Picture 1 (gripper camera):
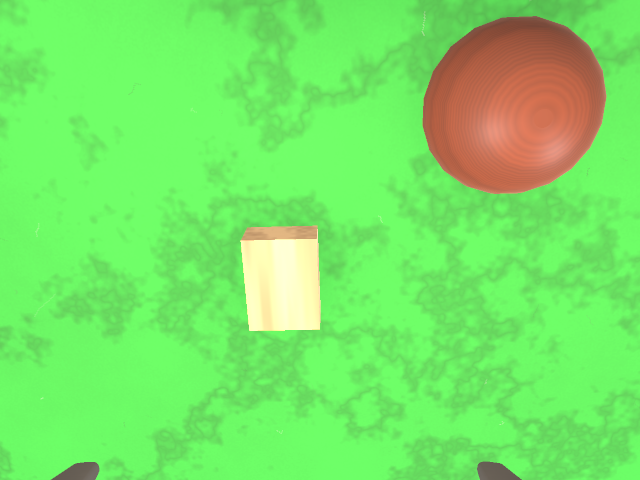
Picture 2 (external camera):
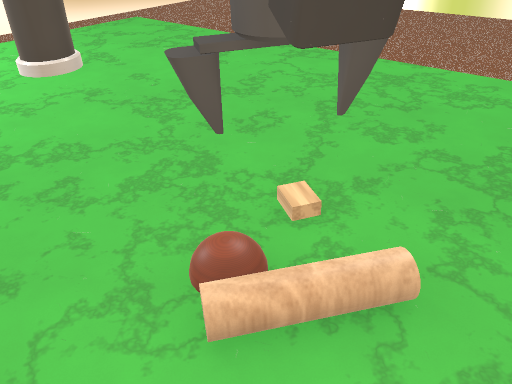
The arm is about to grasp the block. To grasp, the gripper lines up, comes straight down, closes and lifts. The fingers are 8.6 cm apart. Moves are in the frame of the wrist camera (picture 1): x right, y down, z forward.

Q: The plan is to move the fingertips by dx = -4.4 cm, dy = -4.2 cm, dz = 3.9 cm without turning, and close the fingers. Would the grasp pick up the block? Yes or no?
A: No
